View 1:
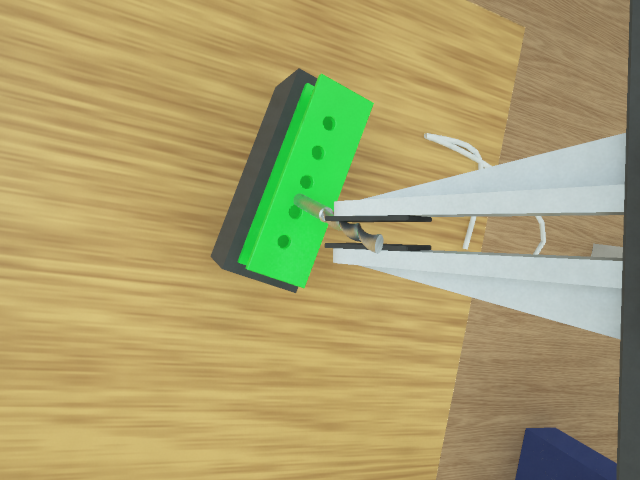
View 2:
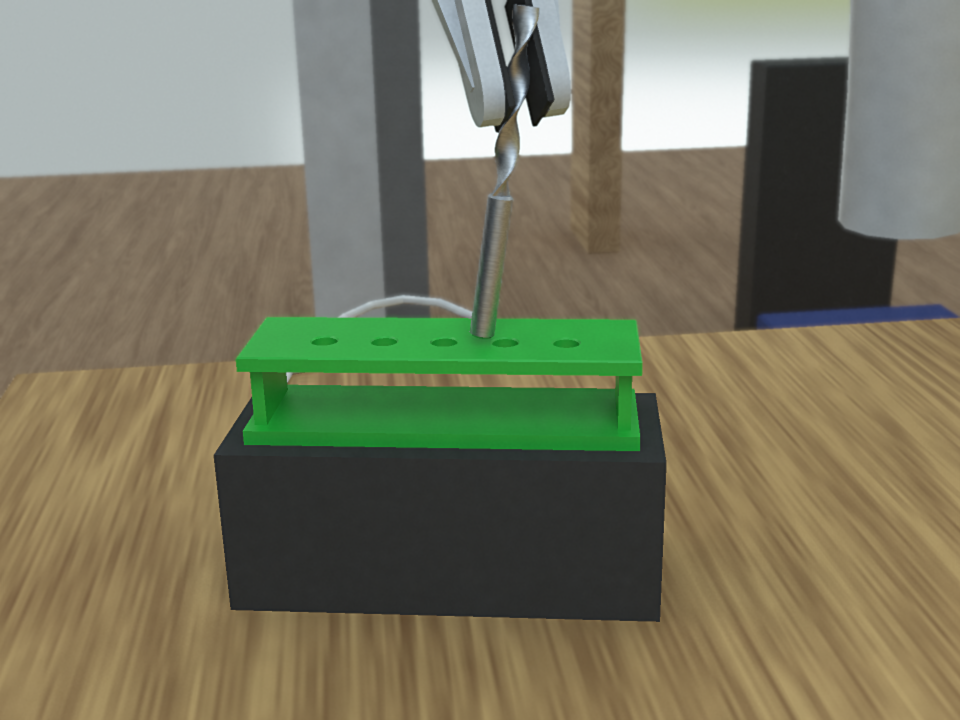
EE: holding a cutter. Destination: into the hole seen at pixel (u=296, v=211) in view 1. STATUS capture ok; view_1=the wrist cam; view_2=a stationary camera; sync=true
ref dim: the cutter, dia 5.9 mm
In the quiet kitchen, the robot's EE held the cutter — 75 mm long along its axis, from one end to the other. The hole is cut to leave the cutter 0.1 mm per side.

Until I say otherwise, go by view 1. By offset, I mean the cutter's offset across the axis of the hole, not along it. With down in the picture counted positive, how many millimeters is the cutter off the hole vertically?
-5.5 mm
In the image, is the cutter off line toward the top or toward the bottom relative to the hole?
Toward the top
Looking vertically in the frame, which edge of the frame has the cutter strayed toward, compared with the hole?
The top edge
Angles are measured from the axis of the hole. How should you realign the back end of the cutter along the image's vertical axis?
Tilt it up
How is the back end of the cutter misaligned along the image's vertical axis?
Tilted down
